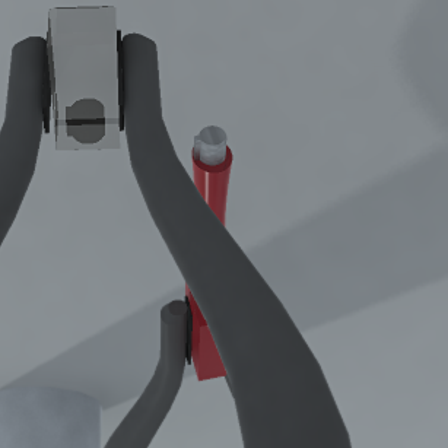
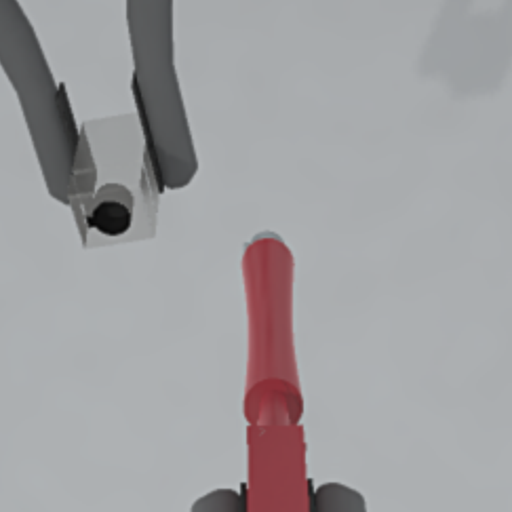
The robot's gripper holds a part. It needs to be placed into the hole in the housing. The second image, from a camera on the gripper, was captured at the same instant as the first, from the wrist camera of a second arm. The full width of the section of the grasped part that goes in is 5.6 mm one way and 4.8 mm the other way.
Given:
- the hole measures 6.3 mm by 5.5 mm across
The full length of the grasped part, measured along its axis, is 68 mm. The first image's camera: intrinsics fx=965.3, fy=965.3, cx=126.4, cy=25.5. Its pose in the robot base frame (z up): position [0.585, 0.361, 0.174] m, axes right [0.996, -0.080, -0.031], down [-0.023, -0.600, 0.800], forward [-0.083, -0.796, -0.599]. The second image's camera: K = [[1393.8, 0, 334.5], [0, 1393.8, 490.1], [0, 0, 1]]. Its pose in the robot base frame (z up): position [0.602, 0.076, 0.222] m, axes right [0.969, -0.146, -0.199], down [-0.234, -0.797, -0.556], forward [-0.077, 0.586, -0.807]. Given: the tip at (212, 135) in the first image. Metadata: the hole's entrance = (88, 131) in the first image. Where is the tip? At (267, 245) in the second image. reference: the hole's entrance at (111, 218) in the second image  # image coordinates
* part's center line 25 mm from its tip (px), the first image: (209, 227)
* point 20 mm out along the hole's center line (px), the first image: (93, 210)
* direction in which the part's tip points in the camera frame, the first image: [-0.03, -0.77, -0.63]
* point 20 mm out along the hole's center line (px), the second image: (99, 298)
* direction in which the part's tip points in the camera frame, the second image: [-0.06, -0.65, 0.76]
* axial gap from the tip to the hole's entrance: 6 mm
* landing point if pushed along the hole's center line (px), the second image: (266, 221)
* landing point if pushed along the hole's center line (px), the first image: (214, 109)

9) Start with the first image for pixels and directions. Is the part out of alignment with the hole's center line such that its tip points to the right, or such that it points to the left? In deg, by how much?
1° left

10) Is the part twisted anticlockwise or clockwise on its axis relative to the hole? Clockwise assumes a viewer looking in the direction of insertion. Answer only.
clockwise

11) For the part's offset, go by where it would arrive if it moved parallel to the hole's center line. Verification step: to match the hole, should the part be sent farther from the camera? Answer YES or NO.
NO

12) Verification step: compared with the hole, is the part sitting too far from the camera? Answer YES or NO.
YES

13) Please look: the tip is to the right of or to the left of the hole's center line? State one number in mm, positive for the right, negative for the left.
21

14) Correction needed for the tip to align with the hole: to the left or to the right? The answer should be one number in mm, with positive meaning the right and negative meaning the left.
-21
